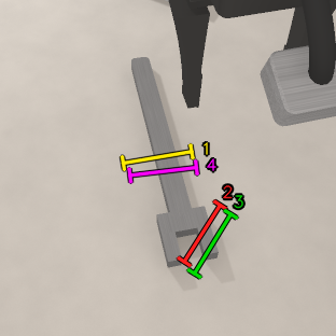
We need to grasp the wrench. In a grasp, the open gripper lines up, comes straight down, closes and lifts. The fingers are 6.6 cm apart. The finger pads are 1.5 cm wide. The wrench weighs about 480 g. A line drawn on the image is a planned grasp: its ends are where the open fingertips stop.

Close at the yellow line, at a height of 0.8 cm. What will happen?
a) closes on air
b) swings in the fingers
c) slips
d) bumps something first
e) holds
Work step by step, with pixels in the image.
Open fingertips: (123, 163) and (191, 151)
Way in: clear.
The fingers overlap it by 0.4 cm from their tips.
Width at the pads: 1.9 cm
Once gripped, the pads press on it head-on.
Weight: about 480 g
Center of mass: (165, 157), 0.0 cm horizontally from the middle of where it's gripped
The pads can hold that.
Answer: e
